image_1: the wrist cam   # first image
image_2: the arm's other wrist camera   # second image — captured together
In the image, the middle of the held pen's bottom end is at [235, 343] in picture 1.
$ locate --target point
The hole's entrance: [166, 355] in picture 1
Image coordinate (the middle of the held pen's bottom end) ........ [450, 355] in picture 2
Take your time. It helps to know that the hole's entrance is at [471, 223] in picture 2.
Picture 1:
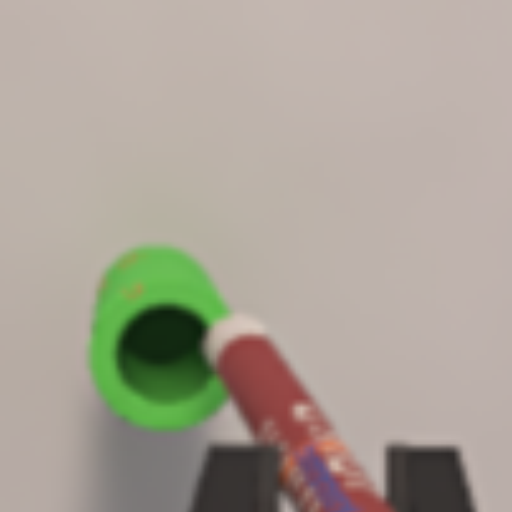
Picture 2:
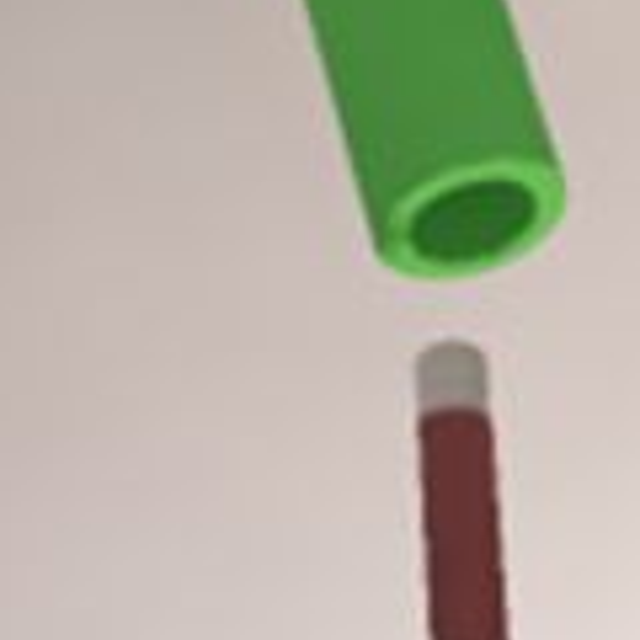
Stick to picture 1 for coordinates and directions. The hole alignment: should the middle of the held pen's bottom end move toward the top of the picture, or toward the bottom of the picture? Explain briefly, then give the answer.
Leading end at [235, 343], hole at [166, 355]
Gap along the axis ≈ 10.5 mm
Pushed straight in, it lands at [229, 332]
Its miss has a component of 21.7 px toward the top of the picture
Scale that way ≈ 7.05 px/mm
Offset = 21.7 / 7.05 = 3.1 mm
=> down
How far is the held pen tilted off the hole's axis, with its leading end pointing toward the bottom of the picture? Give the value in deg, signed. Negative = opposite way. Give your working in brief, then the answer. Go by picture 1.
Leading end at [235, 343]
50 mm back along its center line: [327, 488]
If it were straight, that would be at [271, 410]
The difference has a component of 82.3 px toward the bottom of the picture
At about 9.51 px/mm, that's 82.3 / 9.51 = 8.7 mm
Its tail end leans asin(8.7 / 50) = 10° that way, so its leading end points toward the top of the picture
=> -10
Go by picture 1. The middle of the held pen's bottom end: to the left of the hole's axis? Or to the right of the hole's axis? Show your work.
Leading end at [235, 343], hole at [166, 355]
Gap along the axis ≈ 10.5 mm
Pushed straight in, it lands at [229, 332]
Its miss has a component of 62.9 px to the right
Scale that way ≈ 7.14 px/mm
Offset = 62.9 / 7.14 = 8.8 mm
=> right
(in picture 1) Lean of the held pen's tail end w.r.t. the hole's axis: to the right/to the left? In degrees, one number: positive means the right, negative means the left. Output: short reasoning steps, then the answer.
Leading end at [235, 343]
50 mm back along its center line: [327, 488]
If it were straight, that would be at [271, 410]
The difference has a component of 56.7 px to the right
At about 9.66 px/mm, that's 56.7 / 9.66 = 5.9 mm
Its tail end leans asin(5.9 / 50) = 7° that way, so its leading end points to the left
=> +7
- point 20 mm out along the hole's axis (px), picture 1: [171, 378]
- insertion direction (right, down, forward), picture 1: [-0.14, -0.17, 0.98]
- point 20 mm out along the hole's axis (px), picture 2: [521, 386]
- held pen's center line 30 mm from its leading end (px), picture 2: [467, 605]
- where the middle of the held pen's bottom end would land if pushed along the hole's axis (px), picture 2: [426, 273]
